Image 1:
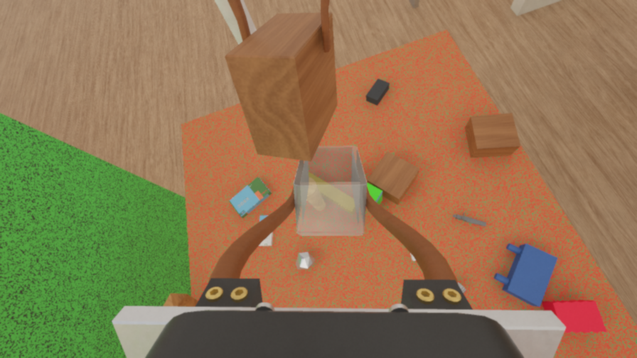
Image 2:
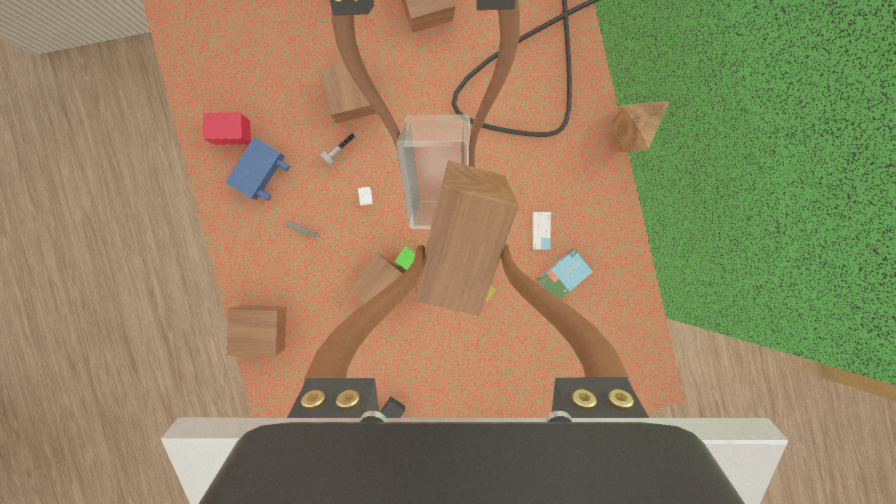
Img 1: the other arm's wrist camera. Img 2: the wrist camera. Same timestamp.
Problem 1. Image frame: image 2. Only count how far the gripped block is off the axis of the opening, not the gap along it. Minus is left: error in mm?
17.8 mm
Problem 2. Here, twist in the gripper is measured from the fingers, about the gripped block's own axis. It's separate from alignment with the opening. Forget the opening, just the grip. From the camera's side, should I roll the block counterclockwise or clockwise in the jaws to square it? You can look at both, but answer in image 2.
counterclockwise
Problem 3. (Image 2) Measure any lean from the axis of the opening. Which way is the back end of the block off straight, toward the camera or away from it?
Toward the camera, by 20°.
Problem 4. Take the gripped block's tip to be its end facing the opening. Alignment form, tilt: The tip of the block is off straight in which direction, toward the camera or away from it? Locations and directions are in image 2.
The tip is off straight by 20° away from the camera.
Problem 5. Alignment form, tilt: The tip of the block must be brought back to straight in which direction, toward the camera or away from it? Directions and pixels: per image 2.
The tip must be brought back 20° toward the camera.
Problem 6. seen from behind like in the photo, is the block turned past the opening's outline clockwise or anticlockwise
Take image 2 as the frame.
clockwise
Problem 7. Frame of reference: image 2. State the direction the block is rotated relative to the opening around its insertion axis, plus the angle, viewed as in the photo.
clockwise, 16°
